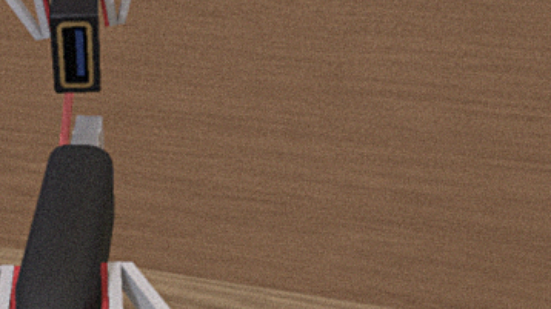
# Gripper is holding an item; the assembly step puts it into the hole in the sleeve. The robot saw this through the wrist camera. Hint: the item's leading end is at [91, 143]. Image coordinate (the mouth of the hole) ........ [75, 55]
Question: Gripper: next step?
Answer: Tilt the item's tail end 7 degrees to the right and 5 degrees toward the viewer, pivoting on its leading end. Shift the item 3 mm to the left and 3 mm toward the viewer. Then slide it straight in.
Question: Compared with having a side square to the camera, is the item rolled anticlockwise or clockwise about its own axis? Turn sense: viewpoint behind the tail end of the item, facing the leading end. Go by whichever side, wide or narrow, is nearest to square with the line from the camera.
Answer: Anticlockwise
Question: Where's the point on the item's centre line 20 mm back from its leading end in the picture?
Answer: [76, 220]
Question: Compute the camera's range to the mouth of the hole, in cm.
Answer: 16.0 cm
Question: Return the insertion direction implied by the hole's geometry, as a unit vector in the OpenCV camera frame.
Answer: [-0.01, -0.61, 0.80]
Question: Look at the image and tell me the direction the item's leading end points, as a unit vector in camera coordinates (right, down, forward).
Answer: [0.11, -0.67, 0.74]
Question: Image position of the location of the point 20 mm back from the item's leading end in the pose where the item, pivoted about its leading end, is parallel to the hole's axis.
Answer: [91, 212]
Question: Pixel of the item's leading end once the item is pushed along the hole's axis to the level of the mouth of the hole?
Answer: [91, 69]
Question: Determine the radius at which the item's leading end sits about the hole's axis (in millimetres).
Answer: 4
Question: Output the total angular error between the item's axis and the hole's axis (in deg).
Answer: 8
